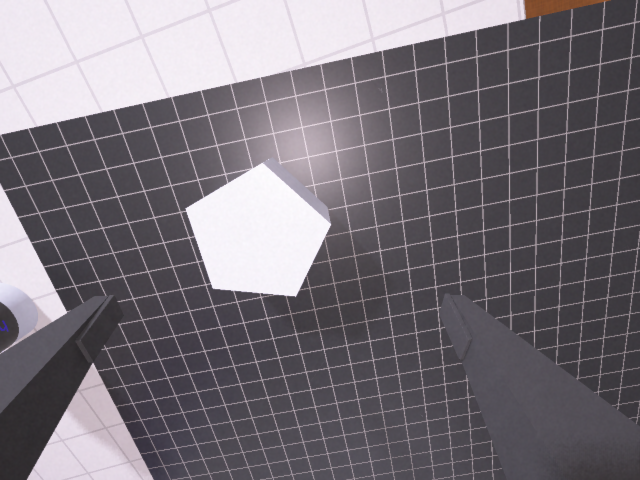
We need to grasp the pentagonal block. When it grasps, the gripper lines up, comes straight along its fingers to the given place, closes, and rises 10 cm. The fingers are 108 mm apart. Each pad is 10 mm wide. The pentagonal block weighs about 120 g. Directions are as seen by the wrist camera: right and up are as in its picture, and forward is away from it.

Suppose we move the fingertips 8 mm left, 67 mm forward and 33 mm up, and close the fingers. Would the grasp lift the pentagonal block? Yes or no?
Yes

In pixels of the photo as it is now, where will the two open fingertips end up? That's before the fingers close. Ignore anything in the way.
[182, 219] and [381, 219]

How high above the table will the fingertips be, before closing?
23 mm
